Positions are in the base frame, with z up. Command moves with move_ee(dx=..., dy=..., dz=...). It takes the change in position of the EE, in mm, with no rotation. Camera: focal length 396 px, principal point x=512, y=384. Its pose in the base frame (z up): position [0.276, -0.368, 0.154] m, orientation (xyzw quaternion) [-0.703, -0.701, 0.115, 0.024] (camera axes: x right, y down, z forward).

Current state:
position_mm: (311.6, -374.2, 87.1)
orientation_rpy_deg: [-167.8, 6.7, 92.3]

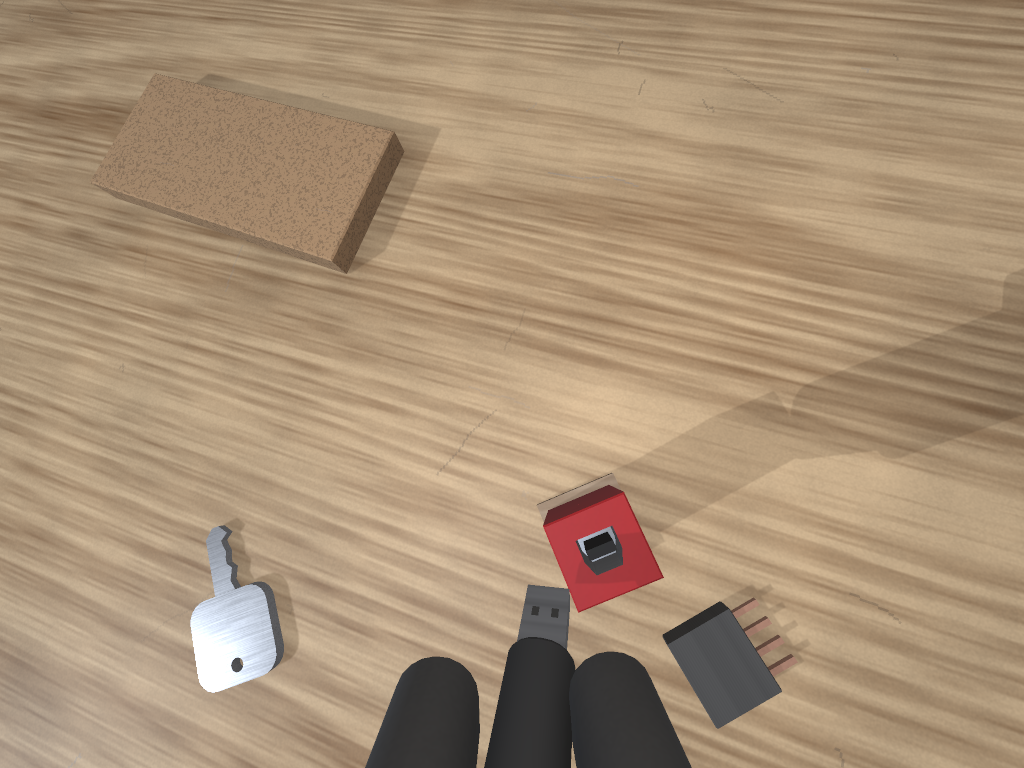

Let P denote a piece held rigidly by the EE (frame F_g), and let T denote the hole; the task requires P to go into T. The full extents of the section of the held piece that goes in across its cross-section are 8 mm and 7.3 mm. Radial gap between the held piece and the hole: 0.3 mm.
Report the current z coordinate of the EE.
87.1
